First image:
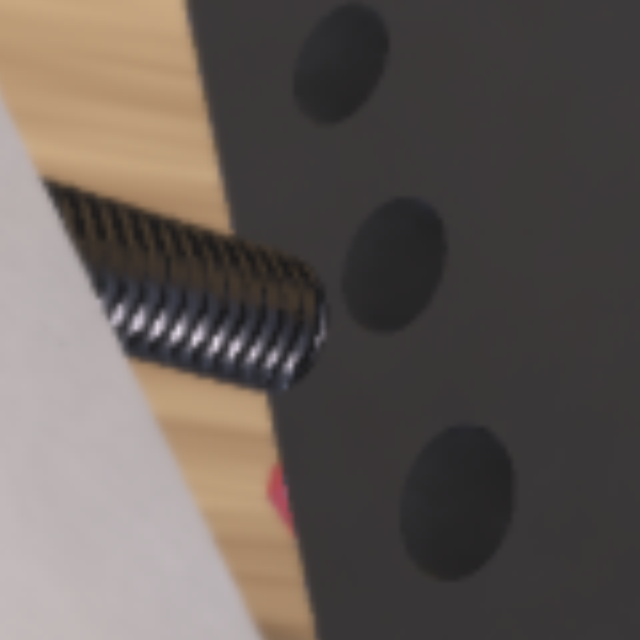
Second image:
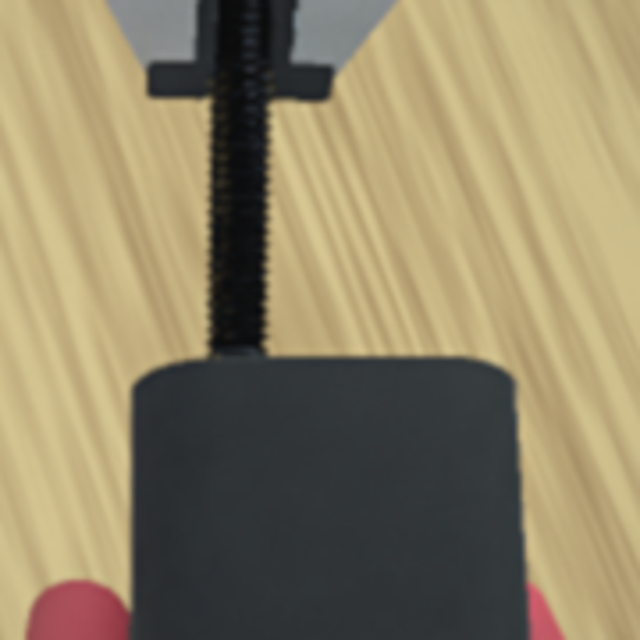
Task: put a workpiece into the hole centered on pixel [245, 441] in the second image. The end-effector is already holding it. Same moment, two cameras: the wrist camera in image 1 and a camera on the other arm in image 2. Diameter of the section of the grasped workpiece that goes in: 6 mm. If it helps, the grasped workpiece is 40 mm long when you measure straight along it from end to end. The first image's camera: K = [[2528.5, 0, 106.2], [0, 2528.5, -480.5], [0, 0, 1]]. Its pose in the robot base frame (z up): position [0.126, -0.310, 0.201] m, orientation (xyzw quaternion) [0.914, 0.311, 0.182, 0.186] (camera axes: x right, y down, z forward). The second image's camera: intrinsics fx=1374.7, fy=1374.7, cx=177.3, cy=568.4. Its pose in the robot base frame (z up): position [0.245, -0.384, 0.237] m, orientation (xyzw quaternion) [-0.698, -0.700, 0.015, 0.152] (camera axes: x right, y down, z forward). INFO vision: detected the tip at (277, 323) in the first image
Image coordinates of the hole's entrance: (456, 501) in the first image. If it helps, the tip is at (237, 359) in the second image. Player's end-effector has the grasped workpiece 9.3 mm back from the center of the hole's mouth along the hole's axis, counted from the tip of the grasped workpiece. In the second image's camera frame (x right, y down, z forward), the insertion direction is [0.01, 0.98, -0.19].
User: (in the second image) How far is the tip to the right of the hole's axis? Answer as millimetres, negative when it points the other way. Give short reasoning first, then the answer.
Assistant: Tip at (237, 359), hole at (245, 441)
Gap along the axis ≈ 9.3 mm
Pushed straight in, it lands at (238, 458)
Its miss has a component of 7.0 px to the left
Scale that way ≈ 11.46 px/mm
Offset = 7.0 / 11.46 = 0.6 mm
Final answer: -0.6
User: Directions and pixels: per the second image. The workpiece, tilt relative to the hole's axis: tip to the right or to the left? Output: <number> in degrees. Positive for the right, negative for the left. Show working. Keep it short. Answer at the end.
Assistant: Tip at (237, 359)
30 mm back along its center line: (241, 31)
If it were straight, that would be at (231, 57)
The difference has a component of 10.7 px to the right
At about 10.79 px/mm, that's 10.7 / 10.79 = 1.0 mm
Its tail end leans asin(1.0 / 30) = 2° that way, so its tip points to the left
Final answer: -2
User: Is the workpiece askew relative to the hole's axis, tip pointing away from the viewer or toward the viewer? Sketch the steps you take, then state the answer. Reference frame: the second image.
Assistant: Tip at (237, 359)
30 mm back along its center line: (241, 31)
If it were straight, that would be at (231, 57)
The difference has a component of 30.6 px toward the viewer
At about 6.04 px/mm, that's 30.6 / 6.04 = 5.1 mm
Its tail end leans asin(5.1 / 30) = 10° that way, so its tip points away from the viewer
Final answer: Away
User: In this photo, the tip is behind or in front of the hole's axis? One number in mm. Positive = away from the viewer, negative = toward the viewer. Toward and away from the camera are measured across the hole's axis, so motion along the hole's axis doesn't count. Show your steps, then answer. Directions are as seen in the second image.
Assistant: The second image: tip at (237, 359), hole at (245, 441)
The first image: tip at (277, 323), hole at (456, 501)
Let g be the gap along the axis, d the offset away from the second image's camera, and s the offset to the right in the second image
s ≈ -0.6 mm
In the second image it looks 7.4 mm out along the axis: 0.96 g - 0.28 d = 7.4
In the first image it looks -3.8 mm across the axis (down is positive): -0.75 d - 0.66 s = -3.8
Solving: g = 9.3 mm, d = 5.6 mm
Final answer: 5.6
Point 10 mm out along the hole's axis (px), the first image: (295, 431)
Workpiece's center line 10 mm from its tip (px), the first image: (120, 278)
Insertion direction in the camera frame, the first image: [0.73, 0.48, 0.49]
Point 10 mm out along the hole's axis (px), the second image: (243, 330)
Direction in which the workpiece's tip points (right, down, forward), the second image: [-0.01, 1.00, -0.02]
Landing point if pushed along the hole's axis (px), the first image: (421, 390)
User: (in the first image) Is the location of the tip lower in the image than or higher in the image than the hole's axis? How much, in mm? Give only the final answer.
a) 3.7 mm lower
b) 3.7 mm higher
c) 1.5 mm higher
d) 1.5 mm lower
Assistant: b
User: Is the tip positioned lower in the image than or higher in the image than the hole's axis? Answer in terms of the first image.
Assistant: Higher
